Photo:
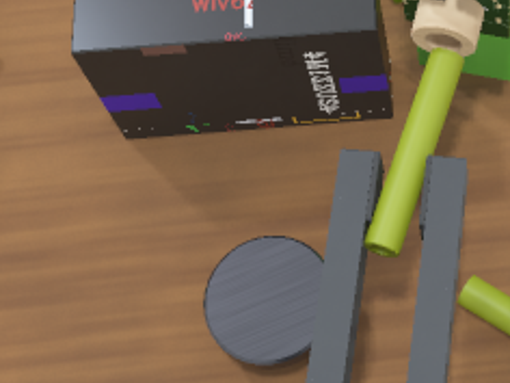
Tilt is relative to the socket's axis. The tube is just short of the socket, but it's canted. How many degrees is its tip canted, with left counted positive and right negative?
-5°
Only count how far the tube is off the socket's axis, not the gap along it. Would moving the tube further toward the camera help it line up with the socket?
Yes
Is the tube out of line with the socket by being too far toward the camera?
No
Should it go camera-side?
Yes.
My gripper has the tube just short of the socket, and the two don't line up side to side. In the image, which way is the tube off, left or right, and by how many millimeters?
Right, 2.4 mm
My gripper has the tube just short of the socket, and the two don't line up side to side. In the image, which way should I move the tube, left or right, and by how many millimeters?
Left, 2.4 mm
